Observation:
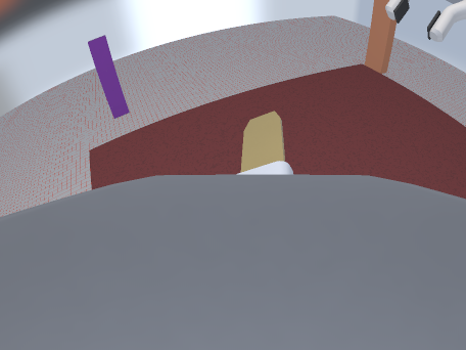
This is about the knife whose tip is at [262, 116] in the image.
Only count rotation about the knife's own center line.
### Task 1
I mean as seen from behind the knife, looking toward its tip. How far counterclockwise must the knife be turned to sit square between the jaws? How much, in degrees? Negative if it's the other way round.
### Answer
-24
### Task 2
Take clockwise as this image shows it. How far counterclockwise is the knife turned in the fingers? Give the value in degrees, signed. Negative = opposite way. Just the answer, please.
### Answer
24
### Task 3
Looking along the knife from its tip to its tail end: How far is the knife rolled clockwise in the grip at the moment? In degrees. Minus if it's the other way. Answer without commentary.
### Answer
24
